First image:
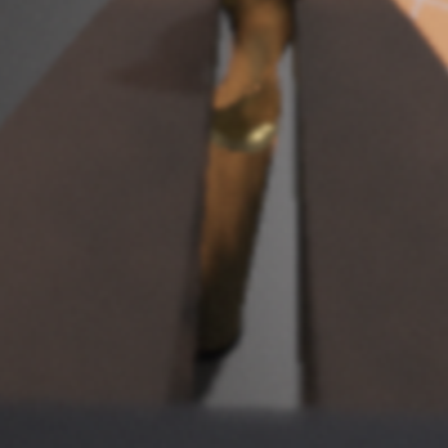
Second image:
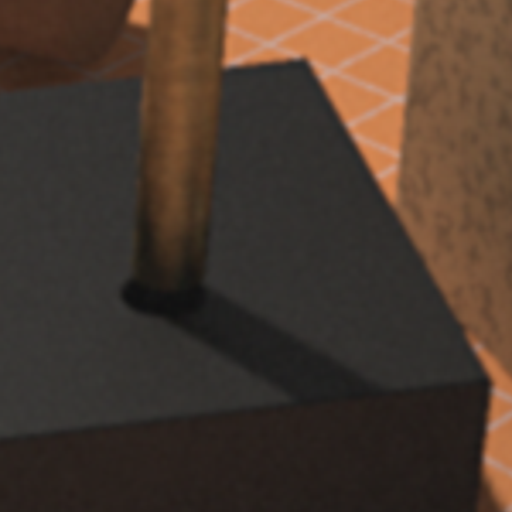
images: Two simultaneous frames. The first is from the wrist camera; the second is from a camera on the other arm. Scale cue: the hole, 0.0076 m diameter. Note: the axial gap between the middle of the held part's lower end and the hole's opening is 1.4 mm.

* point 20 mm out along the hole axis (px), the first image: (209, 226)
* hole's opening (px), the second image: (164, 293)
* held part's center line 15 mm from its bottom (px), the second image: (179, 129)
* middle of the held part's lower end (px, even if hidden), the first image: (207, 320)
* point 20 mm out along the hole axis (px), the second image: (172, 96)
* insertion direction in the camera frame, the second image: [0.08, 0.76, 0.65]
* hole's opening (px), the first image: (204, 325)
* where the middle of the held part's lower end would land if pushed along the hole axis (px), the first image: (207, 326)
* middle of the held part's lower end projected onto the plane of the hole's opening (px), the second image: (167, 291)
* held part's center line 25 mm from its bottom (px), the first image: (227, 196)
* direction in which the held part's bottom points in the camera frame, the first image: [-0.10, 0.64, 0.76]
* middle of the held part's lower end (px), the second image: (168, 278)
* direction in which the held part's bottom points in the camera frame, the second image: [0.05, 0.78, 0.63]
